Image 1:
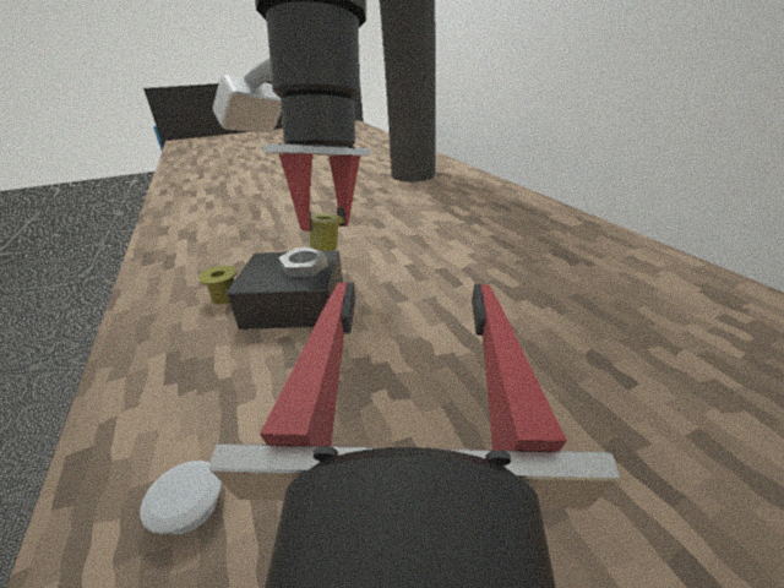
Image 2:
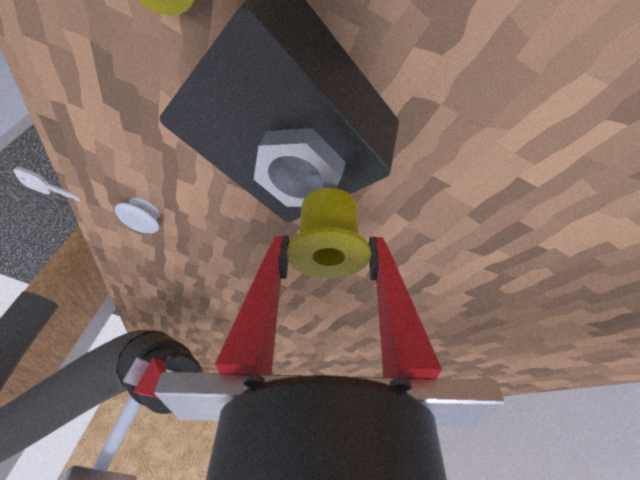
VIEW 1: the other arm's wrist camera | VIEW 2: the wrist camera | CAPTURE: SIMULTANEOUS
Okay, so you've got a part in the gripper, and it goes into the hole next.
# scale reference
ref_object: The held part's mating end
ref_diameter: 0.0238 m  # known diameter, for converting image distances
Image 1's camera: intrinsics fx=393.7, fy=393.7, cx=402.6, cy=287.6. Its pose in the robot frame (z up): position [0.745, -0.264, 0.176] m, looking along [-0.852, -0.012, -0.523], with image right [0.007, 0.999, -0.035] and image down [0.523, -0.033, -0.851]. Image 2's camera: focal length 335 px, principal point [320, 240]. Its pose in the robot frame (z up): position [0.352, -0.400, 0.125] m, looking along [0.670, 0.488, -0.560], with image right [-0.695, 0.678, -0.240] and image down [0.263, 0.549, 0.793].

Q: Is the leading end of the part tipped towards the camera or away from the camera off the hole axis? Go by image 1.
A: towards
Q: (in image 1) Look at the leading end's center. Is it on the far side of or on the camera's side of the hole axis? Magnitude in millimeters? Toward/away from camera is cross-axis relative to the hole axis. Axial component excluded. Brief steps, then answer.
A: Image 1: leading end at [323, 246], hole at [302, 256]
Image 2: leading end at [329, 208], hole at [295, 178]
Let g be the gap along the axis, d the offset away from image 1's camera, and s the offset to the right in image 1
s ≈ 18.2 mm
In image 1 it looks 5.5 mm out along the axis: 0.9 g + 0.43 d - 0.01 s = 5.5
In image 2 it looks 5.8 mm out along the axis: 0.74 g - 0.66 d + 0.14 s = 5.8
Solving: g = 5.6 mm, d = 1.4 mm
So: far side, 1.4 mm
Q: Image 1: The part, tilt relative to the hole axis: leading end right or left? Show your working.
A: Leading end at [323, 246]
20 mm back along its center line: [324, 223]
If it were straight, that would be at [319, 224]
The difference has a component of 4.3 px right
At about 1.23 px/mm, that's 4.3 / 1.23 = 3.5 mm
Its back end leans asin(3.5 / 20) = 10° that way, so its leading end points left
So: left
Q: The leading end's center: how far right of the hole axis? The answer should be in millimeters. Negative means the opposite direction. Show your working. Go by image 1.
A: Leading end at [323, 246], hole at [302, 256]
Gap along the axis ≈ 5.7 mm
Pushed straight in, it lands at [324, 253]
Its miss has a component of 21.8 px right
Scale that way ≈ 1.2 px/mm
Offset = 21.8 / 1.2 = 18.2 mm
So: 18.2
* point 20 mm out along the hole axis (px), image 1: [298, 235]
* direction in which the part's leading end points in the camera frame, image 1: [-0.10, 0.92, 0.37]
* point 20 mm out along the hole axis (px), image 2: [280, 213]
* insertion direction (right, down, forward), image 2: [0.24, -0.79, 0.56]
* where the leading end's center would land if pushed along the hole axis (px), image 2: [332, 198]
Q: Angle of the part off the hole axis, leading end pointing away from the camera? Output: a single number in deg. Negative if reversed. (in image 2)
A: 4
